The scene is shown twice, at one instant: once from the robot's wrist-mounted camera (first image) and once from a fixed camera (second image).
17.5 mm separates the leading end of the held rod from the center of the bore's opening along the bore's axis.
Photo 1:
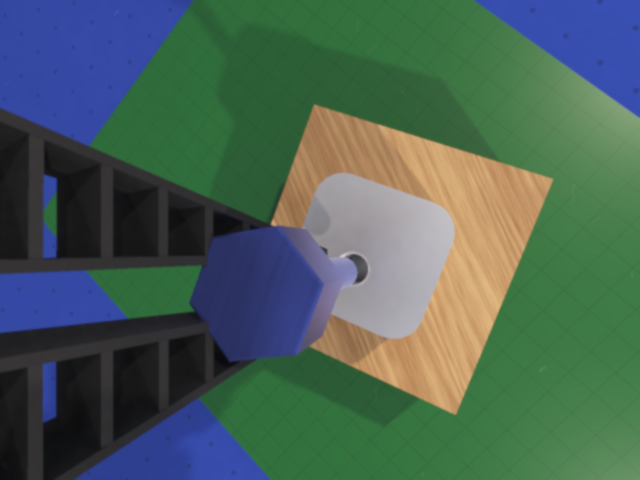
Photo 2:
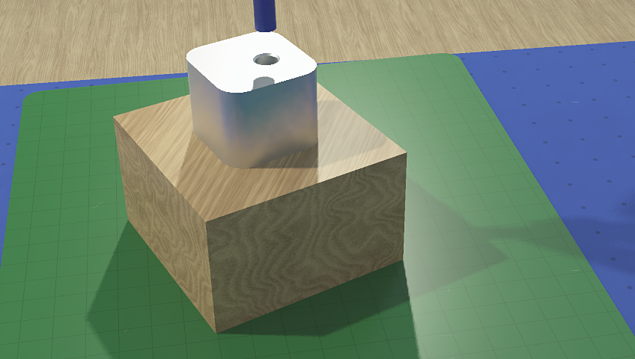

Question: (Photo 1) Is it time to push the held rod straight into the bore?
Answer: Yes. It's lined up and straight, so guide it straight in.
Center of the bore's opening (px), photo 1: (352, 269)
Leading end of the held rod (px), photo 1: (342, 272)
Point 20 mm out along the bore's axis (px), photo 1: (341, 272)
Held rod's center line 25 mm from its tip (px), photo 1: (324, 276)
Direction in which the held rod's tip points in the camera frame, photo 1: [0.26, 0.02, 0.97]
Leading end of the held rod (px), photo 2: (265, 27)
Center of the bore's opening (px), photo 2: (266, 59)
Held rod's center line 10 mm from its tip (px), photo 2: (264, 9)
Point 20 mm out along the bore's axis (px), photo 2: (264, 23)
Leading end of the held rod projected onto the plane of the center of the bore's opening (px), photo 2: (267, 59)
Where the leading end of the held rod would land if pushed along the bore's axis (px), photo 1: (351, 269)
